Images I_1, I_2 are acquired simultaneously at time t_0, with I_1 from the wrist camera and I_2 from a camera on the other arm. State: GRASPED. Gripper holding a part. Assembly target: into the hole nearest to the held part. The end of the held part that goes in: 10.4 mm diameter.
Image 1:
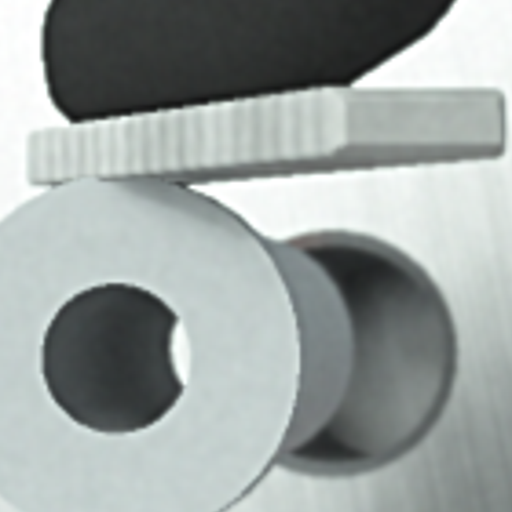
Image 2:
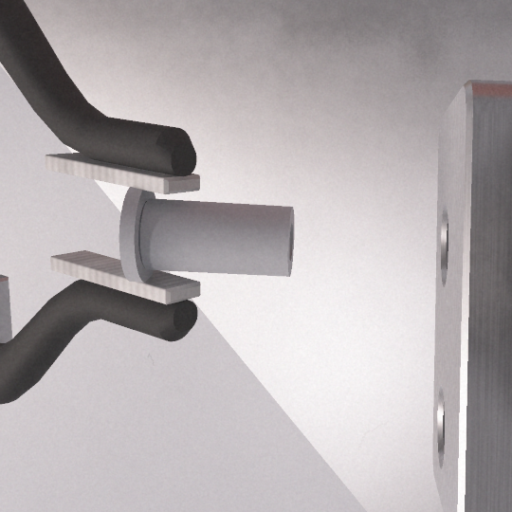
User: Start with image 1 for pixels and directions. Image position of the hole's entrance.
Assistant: (330, 353)
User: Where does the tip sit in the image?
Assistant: (236, 348)
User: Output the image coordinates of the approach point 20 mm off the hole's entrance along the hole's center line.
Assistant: (252, 346)
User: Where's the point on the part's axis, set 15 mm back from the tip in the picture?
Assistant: (160, 354)
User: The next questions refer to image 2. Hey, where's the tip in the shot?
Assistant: (291, 241)
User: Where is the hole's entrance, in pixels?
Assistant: (444, 245)
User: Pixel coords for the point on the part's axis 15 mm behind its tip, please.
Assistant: (187, 236)
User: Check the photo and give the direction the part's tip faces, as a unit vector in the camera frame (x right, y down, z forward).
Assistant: [0.99, 0.05, 0.11]
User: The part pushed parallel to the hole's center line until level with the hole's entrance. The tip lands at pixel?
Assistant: (444, 244)
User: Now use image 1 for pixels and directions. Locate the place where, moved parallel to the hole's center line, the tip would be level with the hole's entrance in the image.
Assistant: (326, 356)
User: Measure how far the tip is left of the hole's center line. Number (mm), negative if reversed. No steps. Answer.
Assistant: 0.2
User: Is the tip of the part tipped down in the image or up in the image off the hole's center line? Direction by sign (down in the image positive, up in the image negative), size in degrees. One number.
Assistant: -2
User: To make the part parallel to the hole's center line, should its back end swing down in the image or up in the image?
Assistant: Up
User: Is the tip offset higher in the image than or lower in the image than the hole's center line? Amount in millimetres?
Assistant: Lower, 0.1 mm
